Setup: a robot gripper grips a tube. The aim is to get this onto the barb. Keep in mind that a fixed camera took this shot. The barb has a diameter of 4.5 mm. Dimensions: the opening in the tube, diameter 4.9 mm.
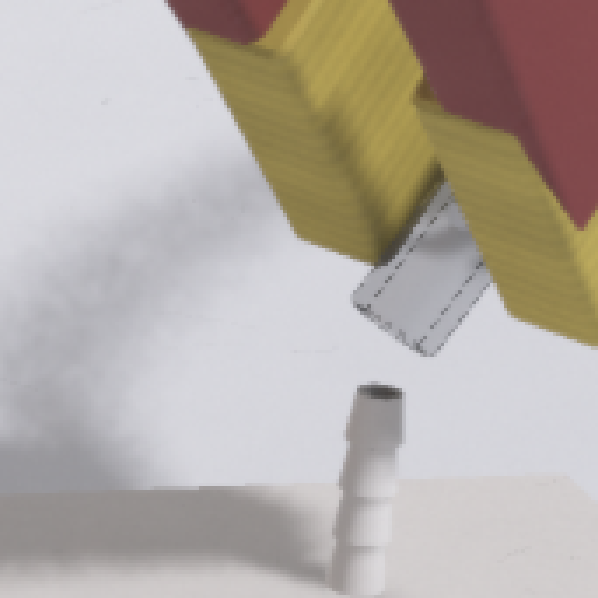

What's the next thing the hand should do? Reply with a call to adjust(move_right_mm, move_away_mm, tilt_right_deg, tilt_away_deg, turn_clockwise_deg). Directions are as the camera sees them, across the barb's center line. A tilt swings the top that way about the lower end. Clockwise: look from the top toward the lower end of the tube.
adjust(-0.2, -3.5, -30, -12, 0)
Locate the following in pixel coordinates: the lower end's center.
[390, 329]
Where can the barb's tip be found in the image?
[380, 391]
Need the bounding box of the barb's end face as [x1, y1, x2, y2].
[356, 383, 403, 399]
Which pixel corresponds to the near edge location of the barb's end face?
[379, 399]
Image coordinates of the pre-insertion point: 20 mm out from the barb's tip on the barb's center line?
[414, 133]
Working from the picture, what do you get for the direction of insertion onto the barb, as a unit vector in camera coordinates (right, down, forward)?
[-0.02, 0.91, 0.42]
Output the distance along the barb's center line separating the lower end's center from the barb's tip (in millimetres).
4
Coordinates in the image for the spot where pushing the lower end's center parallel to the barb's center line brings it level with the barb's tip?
[384, 376]
